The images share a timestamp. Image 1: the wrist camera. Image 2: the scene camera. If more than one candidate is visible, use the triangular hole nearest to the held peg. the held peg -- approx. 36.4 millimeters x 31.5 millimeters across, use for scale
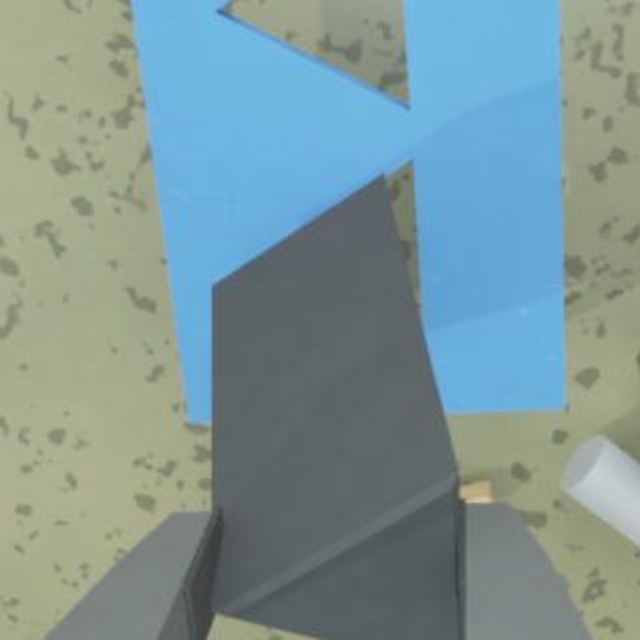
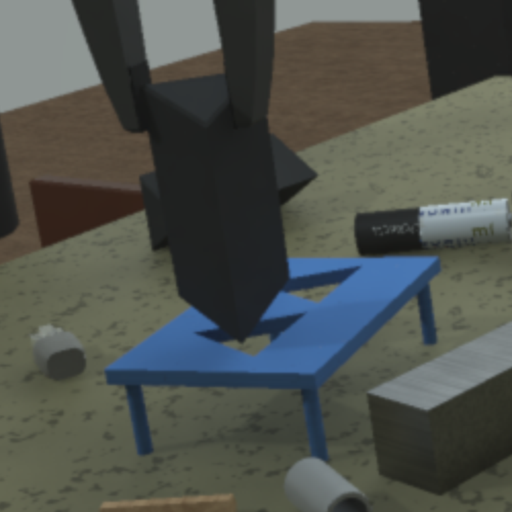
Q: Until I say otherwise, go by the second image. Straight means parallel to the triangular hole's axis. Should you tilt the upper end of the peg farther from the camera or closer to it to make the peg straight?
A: farther
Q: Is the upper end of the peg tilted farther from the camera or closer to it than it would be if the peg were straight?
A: closer
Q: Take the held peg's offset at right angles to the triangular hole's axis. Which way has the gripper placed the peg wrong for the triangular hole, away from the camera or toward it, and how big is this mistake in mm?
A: Away from the camera, 3.7 mm.
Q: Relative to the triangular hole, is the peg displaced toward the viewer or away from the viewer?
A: Away from the viewer
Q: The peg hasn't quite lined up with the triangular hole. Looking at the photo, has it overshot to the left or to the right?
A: It has overshot to the left.
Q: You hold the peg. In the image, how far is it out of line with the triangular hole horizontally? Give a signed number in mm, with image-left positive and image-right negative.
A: +3.1 mm
